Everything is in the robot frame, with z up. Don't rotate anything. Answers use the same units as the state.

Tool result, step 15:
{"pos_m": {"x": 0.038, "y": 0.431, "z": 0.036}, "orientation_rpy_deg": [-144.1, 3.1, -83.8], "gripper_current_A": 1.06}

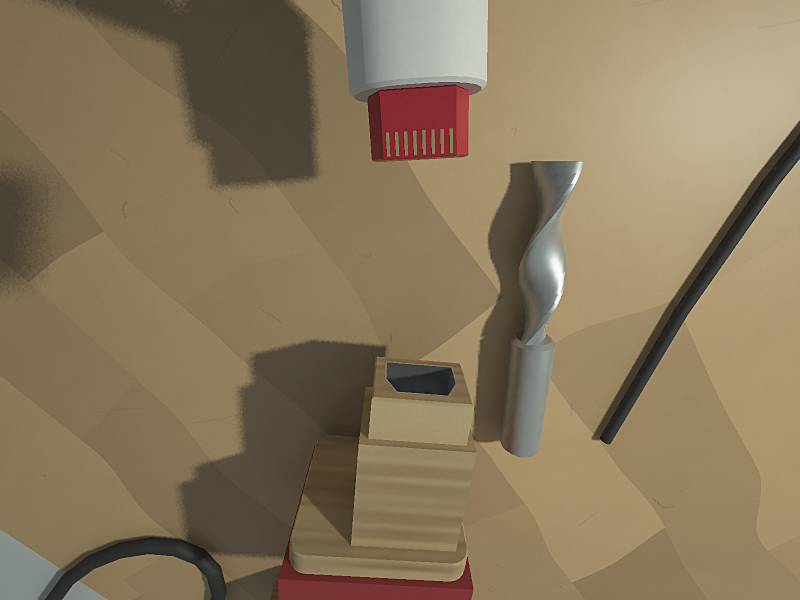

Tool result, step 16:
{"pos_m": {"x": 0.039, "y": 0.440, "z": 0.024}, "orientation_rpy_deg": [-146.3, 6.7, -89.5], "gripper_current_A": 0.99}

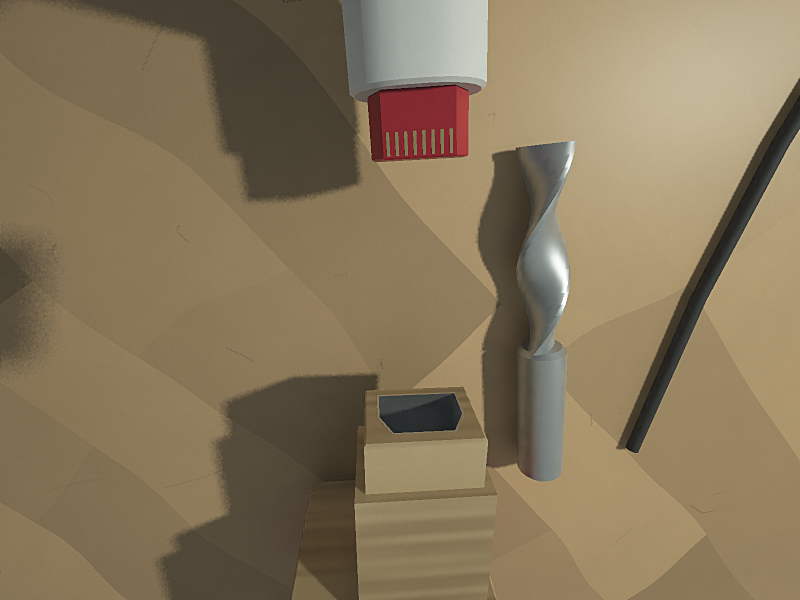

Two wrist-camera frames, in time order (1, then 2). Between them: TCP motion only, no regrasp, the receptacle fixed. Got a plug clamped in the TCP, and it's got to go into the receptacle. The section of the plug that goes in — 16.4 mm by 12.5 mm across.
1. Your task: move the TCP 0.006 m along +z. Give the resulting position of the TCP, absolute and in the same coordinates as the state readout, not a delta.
{"x": 0.039, "y": 0.440, "z": 0.030}

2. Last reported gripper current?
0.99 A
